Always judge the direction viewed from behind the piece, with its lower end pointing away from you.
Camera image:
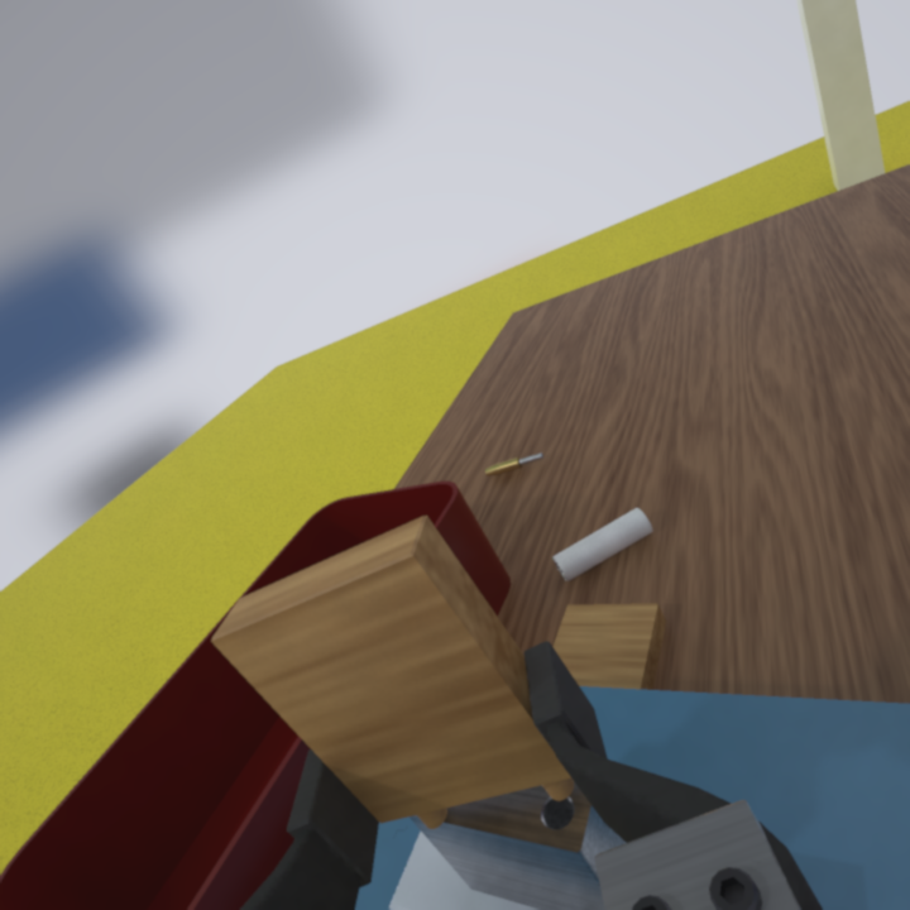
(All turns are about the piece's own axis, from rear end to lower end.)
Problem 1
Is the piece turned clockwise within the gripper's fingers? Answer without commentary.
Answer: yes
